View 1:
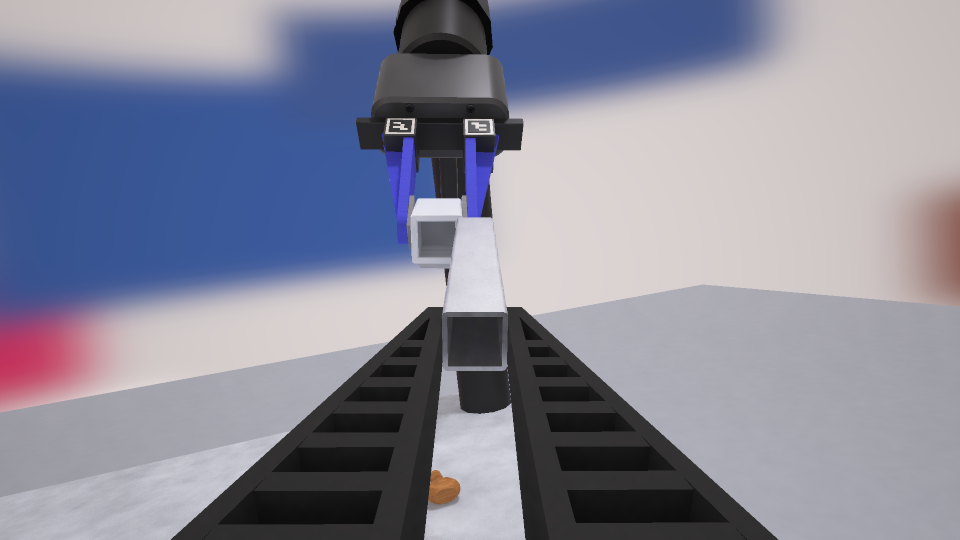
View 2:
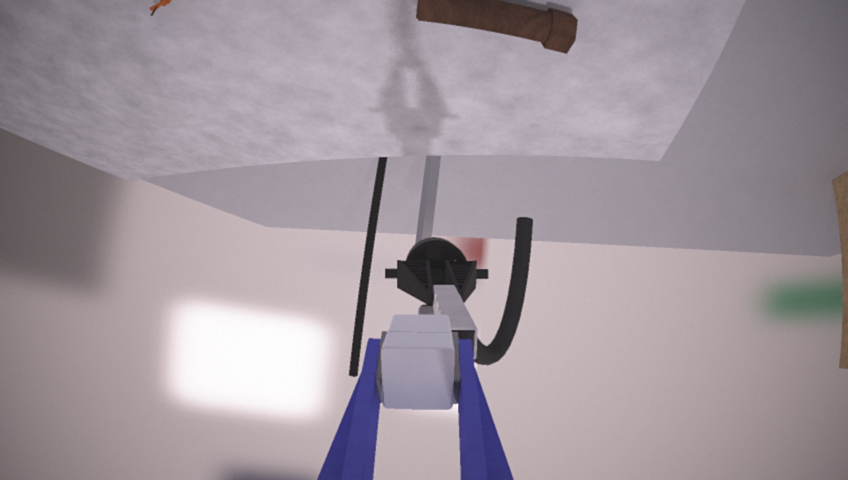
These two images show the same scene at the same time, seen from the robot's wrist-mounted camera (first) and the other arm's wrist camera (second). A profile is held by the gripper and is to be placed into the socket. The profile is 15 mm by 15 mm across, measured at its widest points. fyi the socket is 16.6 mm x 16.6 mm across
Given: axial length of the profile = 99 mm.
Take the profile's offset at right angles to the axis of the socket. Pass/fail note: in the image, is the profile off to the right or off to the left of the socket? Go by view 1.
Off to the right
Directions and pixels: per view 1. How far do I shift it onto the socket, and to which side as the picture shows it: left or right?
16.4 mm to the left
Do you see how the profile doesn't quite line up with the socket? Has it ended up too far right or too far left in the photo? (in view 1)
It's ended up too far right.
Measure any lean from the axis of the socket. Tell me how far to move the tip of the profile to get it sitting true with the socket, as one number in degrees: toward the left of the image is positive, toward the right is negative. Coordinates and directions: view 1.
2°
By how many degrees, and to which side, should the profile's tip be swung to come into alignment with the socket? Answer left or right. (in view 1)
2 degrees, left
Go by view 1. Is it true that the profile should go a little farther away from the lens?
Yes
